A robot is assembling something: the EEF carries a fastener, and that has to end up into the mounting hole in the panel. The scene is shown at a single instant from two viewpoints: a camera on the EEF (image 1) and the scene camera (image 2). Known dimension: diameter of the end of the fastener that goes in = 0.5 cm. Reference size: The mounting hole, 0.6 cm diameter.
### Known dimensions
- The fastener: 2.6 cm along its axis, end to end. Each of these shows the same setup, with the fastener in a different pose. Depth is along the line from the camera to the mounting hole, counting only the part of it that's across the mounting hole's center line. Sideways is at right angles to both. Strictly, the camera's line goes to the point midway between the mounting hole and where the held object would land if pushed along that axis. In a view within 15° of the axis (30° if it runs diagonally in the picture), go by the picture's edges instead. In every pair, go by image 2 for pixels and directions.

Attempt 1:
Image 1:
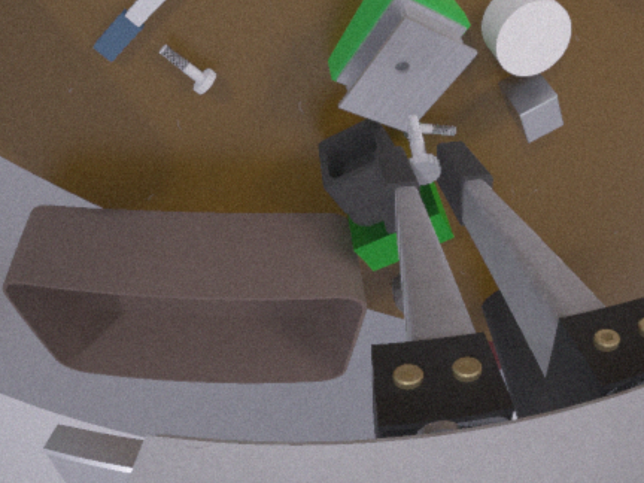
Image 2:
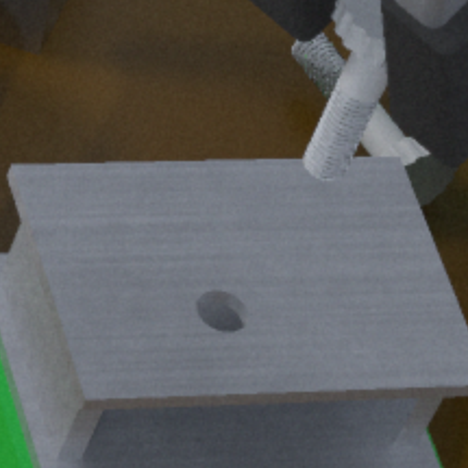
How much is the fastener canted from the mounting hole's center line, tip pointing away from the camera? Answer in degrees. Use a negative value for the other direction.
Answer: 3
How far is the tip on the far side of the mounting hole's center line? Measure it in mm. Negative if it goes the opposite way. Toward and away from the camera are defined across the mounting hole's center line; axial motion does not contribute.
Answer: 10
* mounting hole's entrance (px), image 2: (222,311)

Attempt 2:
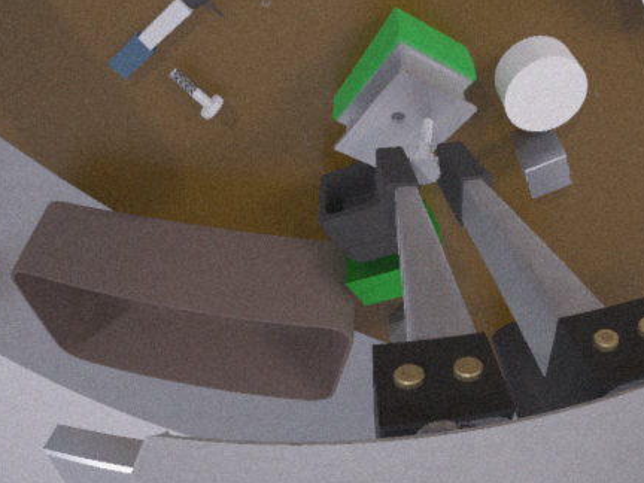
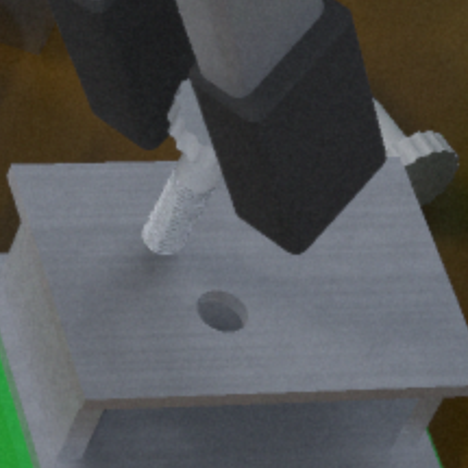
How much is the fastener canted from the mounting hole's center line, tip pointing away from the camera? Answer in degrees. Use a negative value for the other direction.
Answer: 9
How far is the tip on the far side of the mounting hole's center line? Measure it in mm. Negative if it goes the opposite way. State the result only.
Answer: 5
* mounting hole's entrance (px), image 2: (222,311)
